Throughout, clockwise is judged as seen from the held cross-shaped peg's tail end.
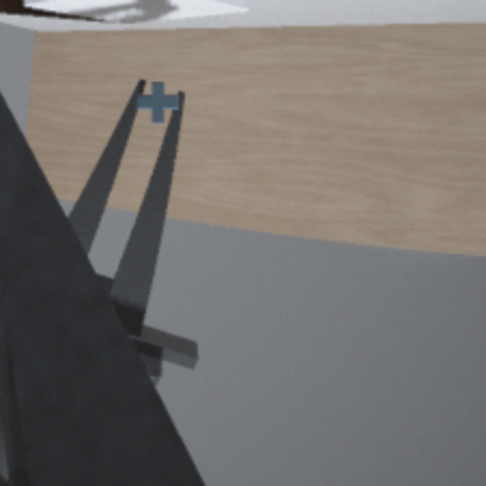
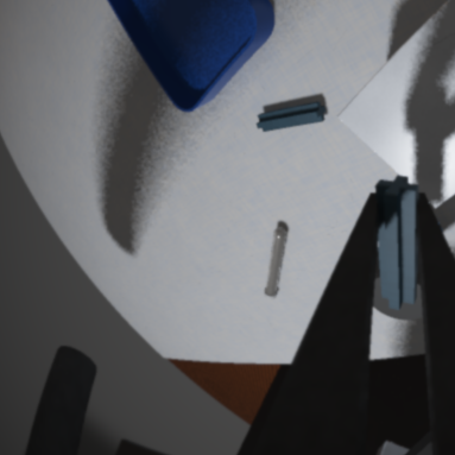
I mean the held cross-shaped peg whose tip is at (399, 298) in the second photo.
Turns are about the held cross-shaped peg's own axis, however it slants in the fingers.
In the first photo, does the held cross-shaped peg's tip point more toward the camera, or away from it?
toward

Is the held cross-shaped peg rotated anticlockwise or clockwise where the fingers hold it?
clockwise

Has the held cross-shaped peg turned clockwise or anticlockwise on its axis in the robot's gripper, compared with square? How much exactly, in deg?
clockwise, 17 deg
